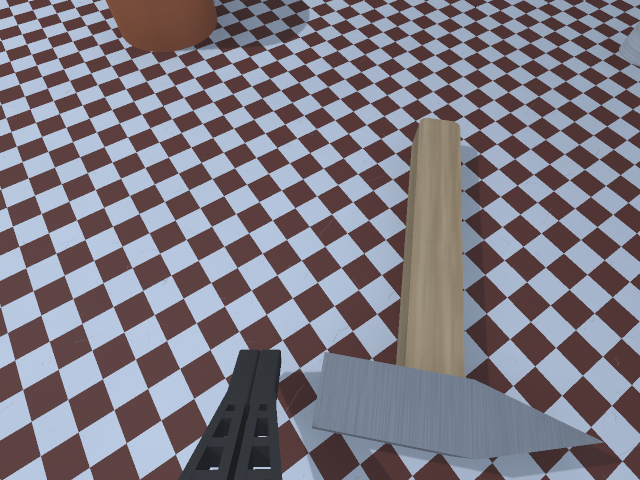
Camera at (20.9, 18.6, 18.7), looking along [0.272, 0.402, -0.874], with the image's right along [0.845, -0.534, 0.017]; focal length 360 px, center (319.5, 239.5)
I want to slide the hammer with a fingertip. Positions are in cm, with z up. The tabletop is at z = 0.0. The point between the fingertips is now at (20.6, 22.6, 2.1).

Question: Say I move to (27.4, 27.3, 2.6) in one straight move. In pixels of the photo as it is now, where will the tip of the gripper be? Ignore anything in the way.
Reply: (330, 208)

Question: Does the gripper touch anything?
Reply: No

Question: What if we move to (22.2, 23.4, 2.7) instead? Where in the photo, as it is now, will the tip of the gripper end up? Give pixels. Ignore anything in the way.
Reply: (281, 319)
